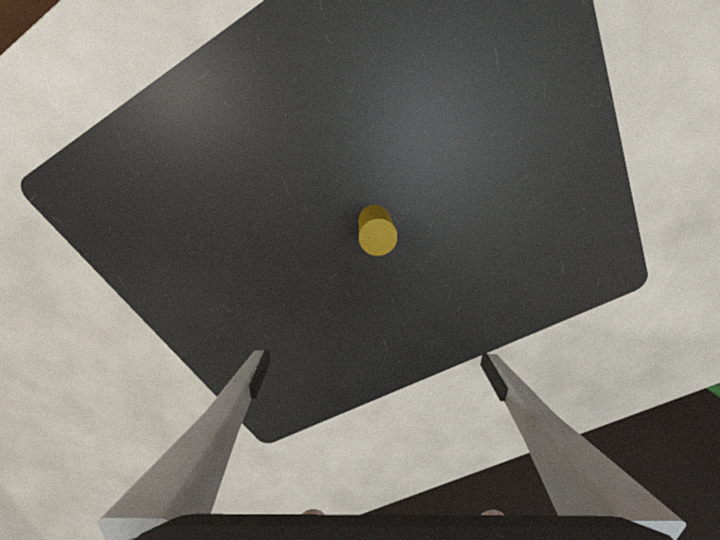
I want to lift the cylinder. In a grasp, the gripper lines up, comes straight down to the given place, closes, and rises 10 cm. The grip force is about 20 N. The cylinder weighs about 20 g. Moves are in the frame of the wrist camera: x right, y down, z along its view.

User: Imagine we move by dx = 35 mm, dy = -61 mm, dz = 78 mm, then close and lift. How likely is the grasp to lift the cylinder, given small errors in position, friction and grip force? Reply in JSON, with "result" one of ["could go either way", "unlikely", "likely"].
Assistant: {"result": "could go either way"}
